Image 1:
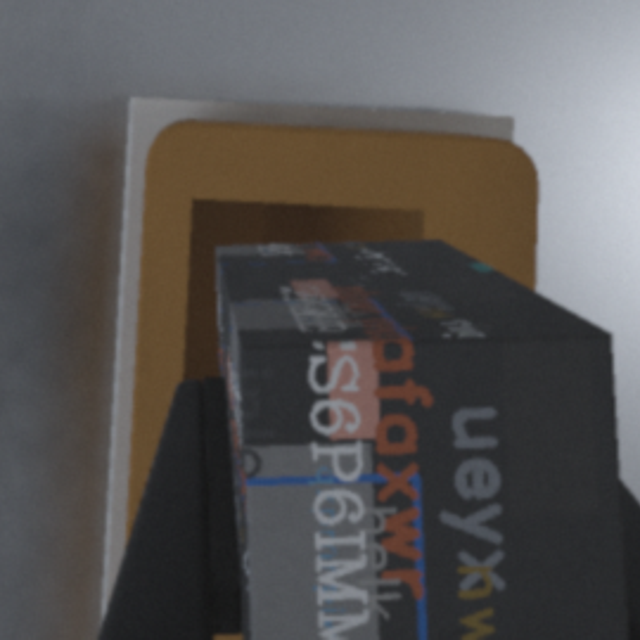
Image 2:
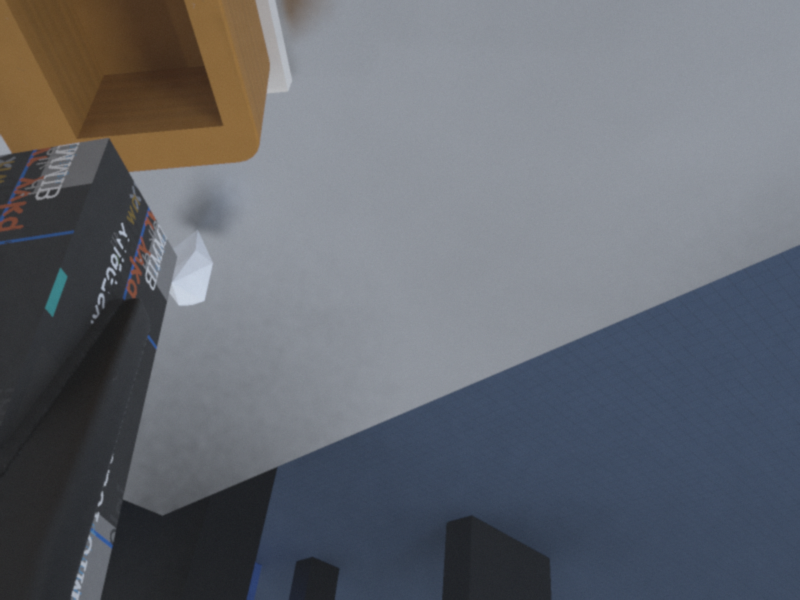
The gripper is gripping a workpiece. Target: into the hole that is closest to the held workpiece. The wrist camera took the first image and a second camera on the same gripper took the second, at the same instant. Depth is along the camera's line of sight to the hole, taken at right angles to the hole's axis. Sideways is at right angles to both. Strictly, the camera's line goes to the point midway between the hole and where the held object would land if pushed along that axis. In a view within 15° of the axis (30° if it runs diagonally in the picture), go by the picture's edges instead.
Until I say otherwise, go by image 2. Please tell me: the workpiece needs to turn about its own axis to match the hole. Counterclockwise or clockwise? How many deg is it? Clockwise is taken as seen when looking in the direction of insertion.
clockwise, 4.7°
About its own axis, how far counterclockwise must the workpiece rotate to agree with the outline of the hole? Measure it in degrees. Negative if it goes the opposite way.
-4.7
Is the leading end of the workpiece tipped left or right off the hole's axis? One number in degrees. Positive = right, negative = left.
0.0
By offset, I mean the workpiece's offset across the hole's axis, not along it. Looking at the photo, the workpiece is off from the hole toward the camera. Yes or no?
No
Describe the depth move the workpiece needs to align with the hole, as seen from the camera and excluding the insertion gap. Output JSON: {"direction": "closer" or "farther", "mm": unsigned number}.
{"direction": "closer", "mm": 2}
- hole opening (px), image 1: (303, 323)
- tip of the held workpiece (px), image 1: (332, 357)
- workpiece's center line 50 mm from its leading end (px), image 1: (392, 458)
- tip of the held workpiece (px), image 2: (71, 212)
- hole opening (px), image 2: (122, 65)
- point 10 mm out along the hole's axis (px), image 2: (110, 93)
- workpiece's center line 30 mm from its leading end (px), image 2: (11, 366)
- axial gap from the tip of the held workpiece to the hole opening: 0.041 m
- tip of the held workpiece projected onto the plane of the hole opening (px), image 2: (125, 73)
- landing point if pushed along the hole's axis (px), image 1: (303, 308)
